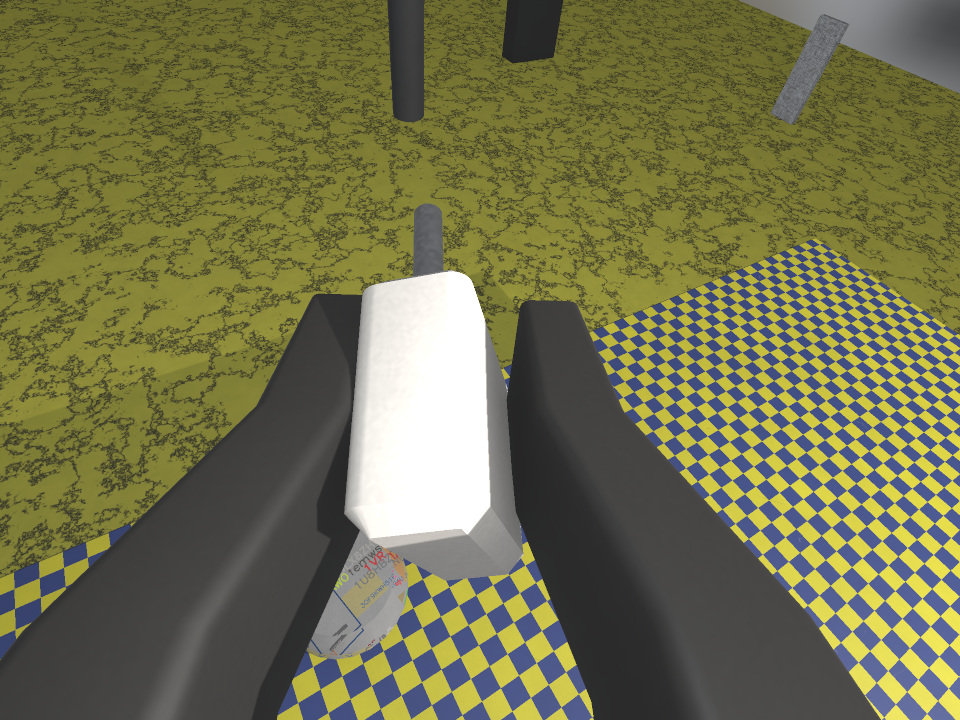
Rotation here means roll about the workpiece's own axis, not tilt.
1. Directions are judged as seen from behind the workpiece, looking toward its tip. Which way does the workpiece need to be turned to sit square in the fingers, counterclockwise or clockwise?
clockwise
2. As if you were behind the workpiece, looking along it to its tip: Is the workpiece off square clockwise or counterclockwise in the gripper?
counterclockwise
